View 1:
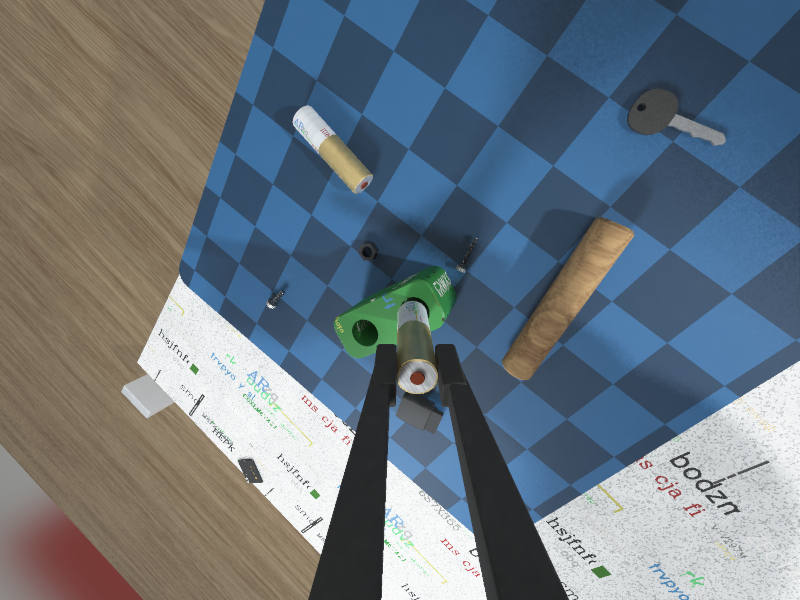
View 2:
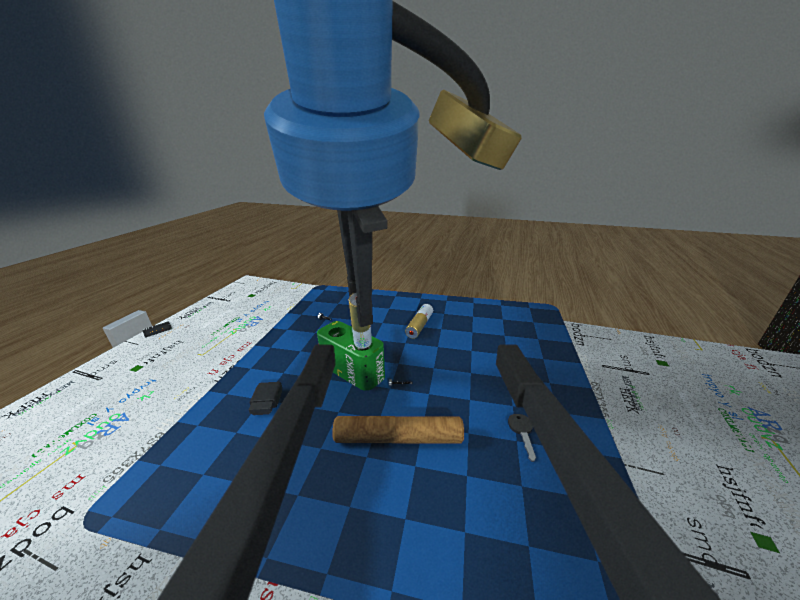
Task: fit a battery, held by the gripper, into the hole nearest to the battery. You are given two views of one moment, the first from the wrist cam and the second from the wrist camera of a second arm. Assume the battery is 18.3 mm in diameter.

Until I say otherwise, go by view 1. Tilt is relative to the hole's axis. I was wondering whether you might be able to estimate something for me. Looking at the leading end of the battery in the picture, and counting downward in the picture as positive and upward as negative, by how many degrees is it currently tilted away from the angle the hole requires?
-5°

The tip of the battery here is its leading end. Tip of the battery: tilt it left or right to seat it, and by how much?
Right by 19°

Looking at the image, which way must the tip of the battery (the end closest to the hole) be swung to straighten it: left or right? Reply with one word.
right
